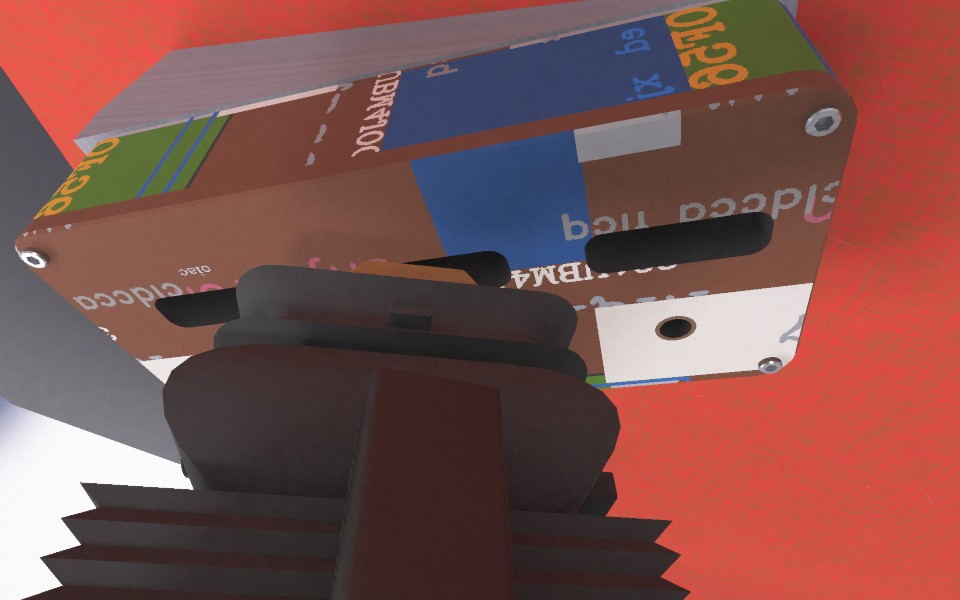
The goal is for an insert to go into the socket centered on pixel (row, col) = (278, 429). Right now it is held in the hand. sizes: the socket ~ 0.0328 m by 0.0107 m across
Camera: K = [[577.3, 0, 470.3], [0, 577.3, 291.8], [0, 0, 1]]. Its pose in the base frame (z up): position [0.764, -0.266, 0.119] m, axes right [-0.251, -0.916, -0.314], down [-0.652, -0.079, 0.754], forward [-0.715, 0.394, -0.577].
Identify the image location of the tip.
[415, 274]
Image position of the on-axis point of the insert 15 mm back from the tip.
[408, 337]
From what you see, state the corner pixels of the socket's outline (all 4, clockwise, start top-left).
[344, 271], [503, 248], [514, 285], [365, 304]
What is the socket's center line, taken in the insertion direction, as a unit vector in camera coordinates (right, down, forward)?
[0.06, -0.75, 0.66]
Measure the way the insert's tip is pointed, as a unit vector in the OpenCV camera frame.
[0.00, -0.69, 0.73]
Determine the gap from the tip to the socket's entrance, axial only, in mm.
9.2 mm
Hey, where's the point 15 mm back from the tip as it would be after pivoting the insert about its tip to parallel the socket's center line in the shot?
[403, 342]
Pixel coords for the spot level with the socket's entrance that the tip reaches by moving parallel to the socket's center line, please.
[421, 239]
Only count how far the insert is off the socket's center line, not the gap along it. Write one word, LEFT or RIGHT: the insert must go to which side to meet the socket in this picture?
RIGHT
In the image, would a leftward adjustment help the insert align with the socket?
No
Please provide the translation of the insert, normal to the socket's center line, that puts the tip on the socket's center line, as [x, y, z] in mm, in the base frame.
[-10.6, 1.5, 0.4]
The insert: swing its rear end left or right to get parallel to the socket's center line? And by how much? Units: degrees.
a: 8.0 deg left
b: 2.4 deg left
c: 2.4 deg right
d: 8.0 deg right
b
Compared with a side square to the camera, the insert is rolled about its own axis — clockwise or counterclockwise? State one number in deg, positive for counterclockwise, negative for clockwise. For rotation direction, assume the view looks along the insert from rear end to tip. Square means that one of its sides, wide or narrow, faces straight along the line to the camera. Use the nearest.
0.4
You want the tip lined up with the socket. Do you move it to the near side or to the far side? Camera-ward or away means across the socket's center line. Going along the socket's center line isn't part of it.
Far side
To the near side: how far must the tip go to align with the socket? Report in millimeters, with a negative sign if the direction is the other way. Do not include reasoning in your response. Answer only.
-10.4
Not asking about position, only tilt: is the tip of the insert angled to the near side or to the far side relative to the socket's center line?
Far side
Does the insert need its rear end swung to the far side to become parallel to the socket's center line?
Yes
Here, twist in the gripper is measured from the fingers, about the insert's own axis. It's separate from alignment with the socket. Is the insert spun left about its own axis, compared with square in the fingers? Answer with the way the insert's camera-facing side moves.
Yes
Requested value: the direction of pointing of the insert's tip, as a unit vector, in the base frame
[-0.07, 0.34, -0.94]
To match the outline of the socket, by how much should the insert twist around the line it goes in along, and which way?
Anticlockwise, 22.3°.
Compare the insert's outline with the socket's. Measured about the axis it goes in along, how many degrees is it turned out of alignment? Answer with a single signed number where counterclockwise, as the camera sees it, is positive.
-22.3 degrees
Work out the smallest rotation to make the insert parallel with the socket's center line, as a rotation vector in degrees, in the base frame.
[-4, -4, -1]
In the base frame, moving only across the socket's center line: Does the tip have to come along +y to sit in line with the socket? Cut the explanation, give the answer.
Yes
